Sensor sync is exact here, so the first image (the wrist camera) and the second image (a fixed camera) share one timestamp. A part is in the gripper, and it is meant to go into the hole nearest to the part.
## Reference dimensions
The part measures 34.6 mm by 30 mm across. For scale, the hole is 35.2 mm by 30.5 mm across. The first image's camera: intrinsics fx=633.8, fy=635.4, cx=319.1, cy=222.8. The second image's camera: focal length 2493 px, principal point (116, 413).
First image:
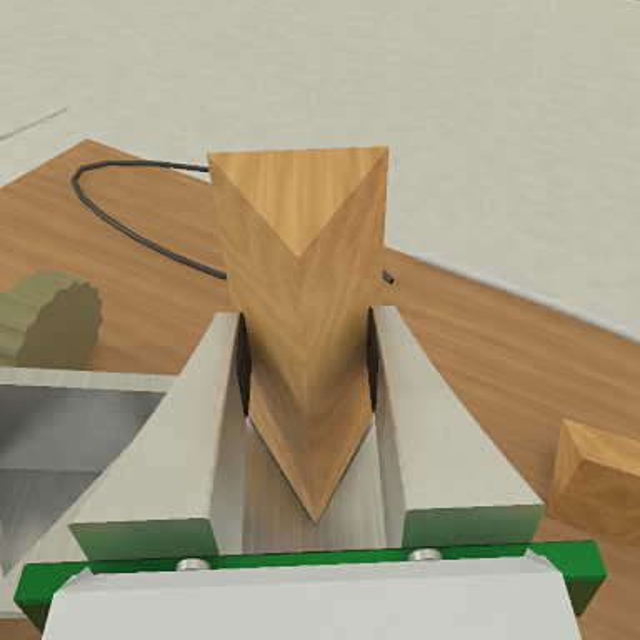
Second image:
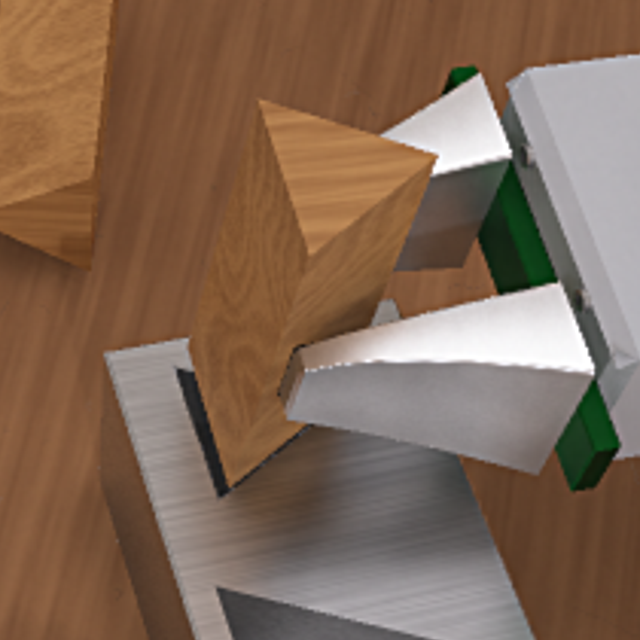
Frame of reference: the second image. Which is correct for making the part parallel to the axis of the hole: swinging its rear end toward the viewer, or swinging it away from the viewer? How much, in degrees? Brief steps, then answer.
Tip at (253, 409)
50 mm back along its center line: (296, 282)
If it were straight, that would be at (270, 255)
The difference has a component of 21.7 px toward the viewer
At about 3.94 px/mm, that's 21.7 / 3.94 = 5.5 mm
Its rear end leans asin(5.5 / 50) = 6° that way, so its tip points away from the viewer
So: away, 6°
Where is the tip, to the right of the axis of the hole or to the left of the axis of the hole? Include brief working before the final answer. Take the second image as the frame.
Tip at (253, 409), hole at (243, 420)
Gap along the axis ≈ 3.6 mm
Pushed straight in, it lands at (251, 419)
Its miss has a component of 8.0 px to the right
Scale that way ≈ 4.73 px/mm
Offset = 8.0 / 4.73 = 1.7 mm
So: right
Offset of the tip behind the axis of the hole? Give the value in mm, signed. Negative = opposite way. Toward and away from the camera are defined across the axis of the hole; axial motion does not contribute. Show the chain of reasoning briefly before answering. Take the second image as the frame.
The second image: tip at (253, 409), hole at (243, 420)
The first image: tip at (313, 449), hole at (312, 451)
Let g be the gap along the axis, d the offset away from the second image's camera, and s the offset to the right in the second image
s ≈ 1.7 mm
In the second image it looks 2.6 mm out along the axis: 0.6 g + 0.8 d = 2.6
In the first image it looks 0.2 mm across the axis (right is positive): 0.98 d - 0.19 s = 0.2
Solving: g = 3.6 mm, d = 0.5 mm
So: 0.5
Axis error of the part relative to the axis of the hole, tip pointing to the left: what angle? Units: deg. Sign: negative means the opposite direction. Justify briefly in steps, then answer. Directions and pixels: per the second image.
Tip at (253, 409)
50 mm back along its center line: (296, 282)
If it were straight, that would be at (270, 255)
The difference has a component of 29.4 px to the right
At about 5.16 px/mm, that's 29.4 / 5.16 = 5.7 mm
Its rear end leans asin(5.7 / 50) = 7° that way, so its tip points to the left
So: 7
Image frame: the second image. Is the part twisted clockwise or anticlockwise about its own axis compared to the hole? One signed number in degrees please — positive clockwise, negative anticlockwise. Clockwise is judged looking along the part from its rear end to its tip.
0
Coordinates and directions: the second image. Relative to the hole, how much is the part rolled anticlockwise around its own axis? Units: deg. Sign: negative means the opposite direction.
0
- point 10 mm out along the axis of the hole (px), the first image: (316, 428)
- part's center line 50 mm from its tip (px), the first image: (306, 323)
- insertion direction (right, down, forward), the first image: [-0.12, 0.80, 0.58]
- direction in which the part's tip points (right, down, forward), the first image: [0.03, 0.77, 0.64]
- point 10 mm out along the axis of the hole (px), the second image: (246, 392)
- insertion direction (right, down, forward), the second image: [-0.02, 0.60, 0.80]
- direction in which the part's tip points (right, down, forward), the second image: [-0.12, 0.49, 0.86]
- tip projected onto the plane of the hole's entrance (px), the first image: (312, 456)
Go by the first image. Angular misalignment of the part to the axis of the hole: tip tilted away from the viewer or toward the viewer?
away
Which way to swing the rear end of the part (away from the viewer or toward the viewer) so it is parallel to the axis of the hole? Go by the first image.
away
